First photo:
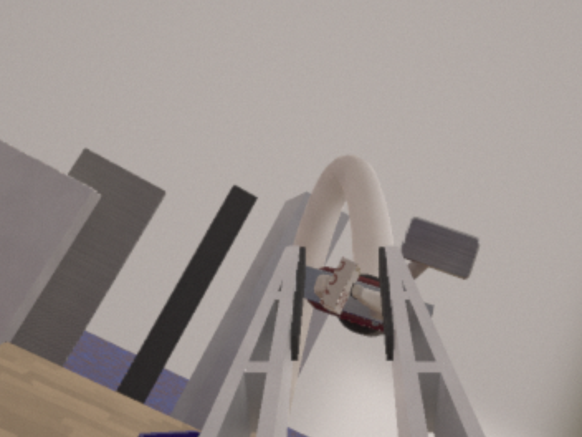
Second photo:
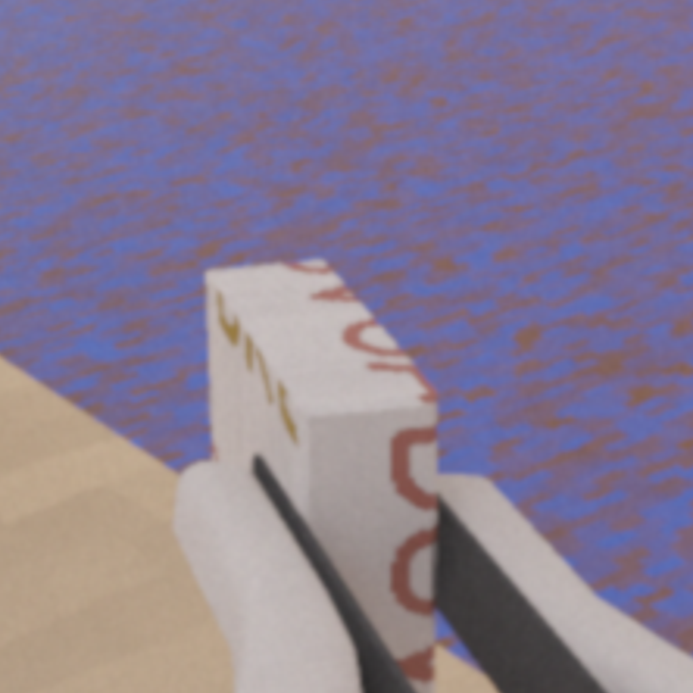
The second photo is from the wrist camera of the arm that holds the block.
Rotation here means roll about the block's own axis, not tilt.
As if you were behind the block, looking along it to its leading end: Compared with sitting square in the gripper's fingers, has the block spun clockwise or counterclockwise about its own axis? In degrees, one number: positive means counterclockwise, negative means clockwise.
9
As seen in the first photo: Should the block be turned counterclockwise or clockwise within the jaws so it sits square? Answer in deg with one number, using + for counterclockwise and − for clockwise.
9
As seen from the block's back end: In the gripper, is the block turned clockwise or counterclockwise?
counterclockwise
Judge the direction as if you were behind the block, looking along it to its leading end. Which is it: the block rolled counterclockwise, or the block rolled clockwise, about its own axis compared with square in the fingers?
counterclockwise
